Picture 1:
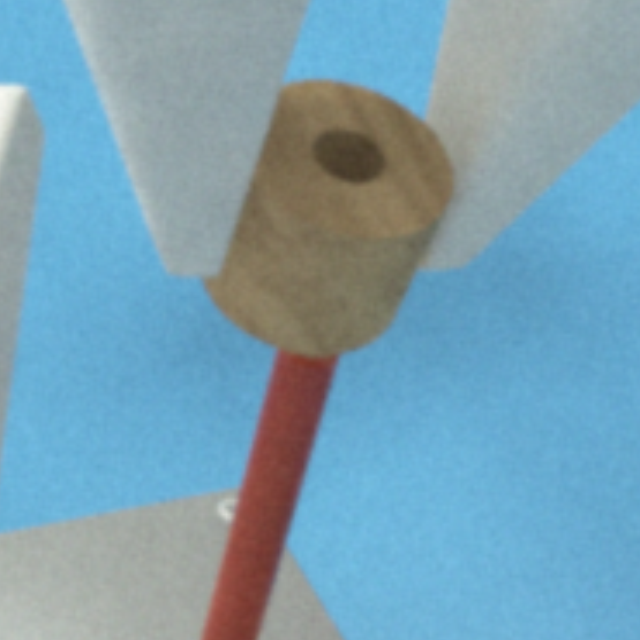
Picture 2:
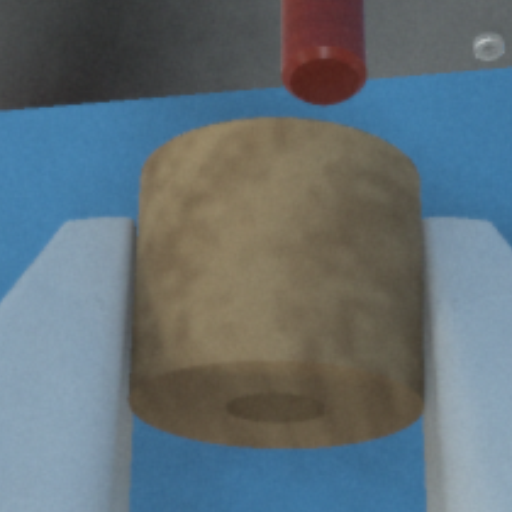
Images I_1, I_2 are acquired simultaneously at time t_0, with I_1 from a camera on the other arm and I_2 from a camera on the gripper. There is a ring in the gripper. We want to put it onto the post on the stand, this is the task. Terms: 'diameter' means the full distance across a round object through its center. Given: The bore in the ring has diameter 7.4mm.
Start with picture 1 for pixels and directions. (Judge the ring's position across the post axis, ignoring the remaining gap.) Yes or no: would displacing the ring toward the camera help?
No
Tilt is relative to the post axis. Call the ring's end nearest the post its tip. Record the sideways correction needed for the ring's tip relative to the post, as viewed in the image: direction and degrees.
Right, 4.9°
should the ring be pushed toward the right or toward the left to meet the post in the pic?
toward the right
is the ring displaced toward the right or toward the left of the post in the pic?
toward the left
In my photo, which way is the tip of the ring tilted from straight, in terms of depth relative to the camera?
Away from the camera
